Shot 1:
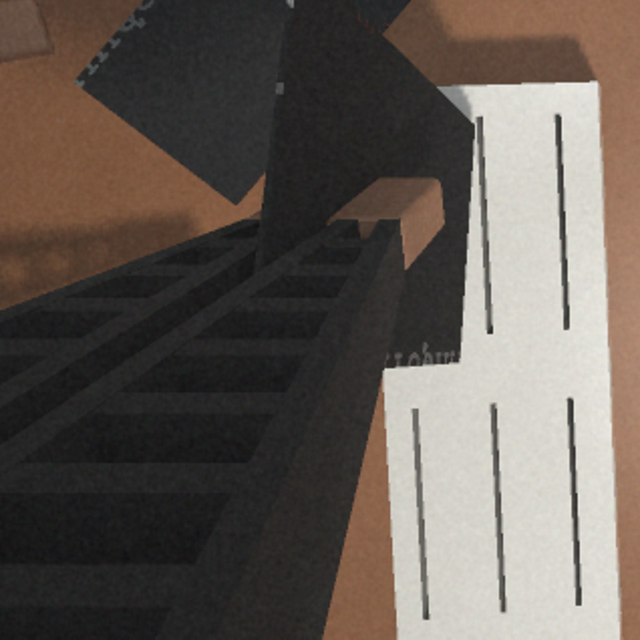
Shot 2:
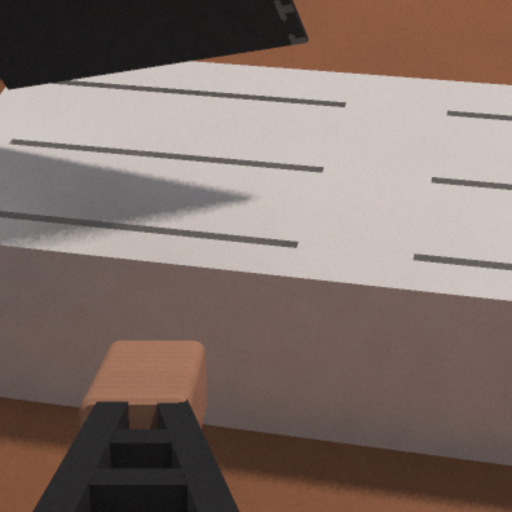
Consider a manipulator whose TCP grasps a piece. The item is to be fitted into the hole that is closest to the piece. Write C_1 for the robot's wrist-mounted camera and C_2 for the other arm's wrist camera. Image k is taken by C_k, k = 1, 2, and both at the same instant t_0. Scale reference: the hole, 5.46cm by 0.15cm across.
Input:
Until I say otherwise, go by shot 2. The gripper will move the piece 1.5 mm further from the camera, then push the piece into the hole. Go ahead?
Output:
No. Tilt the piece's tail end 17° to the right, pivoting on its leading end. Twist it 3° anticlockwise, as seen from its tail end. Then make that move, and push it straight in.
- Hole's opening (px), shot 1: [484, 226]
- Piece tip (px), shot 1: [466, 240]
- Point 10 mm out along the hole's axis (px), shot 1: [477, 231]
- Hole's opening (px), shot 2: [162, 155]
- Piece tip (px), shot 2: [150, 66]
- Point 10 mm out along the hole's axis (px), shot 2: [154, 104]
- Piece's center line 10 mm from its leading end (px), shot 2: [121, 13]
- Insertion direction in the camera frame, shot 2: [0.05, 0.73, 0.68]
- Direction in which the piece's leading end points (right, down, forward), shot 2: [0.34, 0.67, 0.66]
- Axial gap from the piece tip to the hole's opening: 17.8 mm
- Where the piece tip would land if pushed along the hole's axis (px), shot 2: [164, 160]
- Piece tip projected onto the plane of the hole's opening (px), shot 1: [479, 229]

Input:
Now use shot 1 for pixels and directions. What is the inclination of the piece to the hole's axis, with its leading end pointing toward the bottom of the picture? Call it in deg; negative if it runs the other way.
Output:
16

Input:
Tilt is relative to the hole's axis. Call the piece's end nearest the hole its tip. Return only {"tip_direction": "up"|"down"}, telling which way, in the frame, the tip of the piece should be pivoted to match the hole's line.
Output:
{"tip_direction": "up"}
